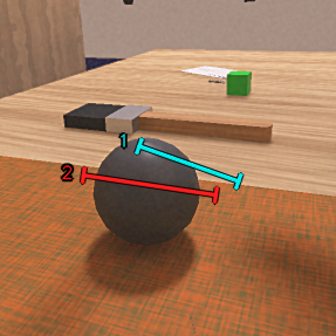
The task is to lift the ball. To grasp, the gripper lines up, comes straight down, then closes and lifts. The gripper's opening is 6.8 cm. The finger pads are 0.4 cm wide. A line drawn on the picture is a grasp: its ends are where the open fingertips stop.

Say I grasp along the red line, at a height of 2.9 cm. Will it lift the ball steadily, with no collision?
Yes.
